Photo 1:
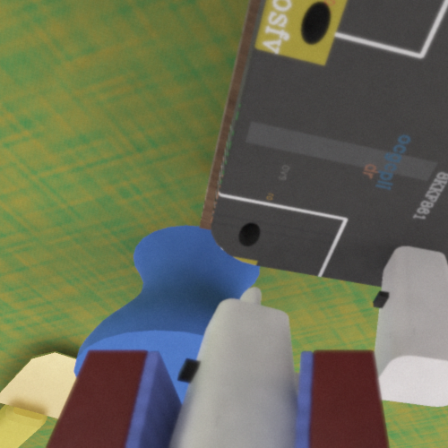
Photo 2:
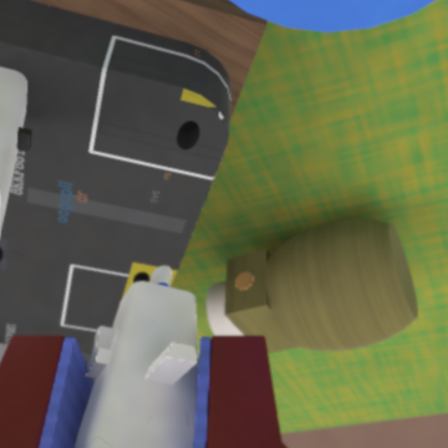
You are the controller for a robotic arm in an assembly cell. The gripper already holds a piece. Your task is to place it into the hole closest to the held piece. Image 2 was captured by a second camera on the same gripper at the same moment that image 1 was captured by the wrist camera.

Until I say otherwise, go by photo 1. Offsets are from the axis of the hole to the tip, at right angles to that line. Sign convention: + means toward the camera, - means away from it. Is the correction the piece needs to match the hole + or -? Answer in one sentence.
The correction is -.
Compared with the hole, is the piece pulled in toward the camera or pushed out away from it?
Pulled in
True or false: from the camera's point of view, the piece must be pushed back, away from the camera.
True
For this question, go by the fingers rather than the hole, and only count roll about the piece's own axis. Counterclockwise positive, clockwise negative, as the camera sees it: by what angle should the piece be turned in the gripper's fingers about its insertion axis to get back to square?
25°
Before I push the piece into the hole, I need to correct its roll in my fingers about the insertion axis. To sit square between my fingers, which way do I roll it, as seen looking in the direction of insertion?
Counterclockwise
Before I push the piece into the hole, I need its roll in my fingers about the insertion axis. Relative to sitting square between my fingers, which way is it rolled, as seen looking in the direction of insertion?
Clockwise
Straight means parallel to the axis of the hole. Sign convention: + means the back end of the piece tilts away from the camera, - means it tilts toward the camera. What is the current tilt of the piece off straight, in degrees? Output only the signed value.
-5
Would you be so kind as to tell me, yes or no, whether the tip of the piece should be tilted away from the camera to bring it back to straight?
No
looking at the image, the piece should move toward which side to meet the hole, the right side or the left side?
the left side
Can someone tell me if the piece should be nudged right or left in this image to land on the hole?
It should be nudged left.
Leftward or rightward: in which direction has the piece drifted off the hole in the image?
Rightward
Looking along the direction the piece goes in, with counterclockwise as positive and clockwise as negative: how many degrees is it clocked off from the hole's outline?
-8°
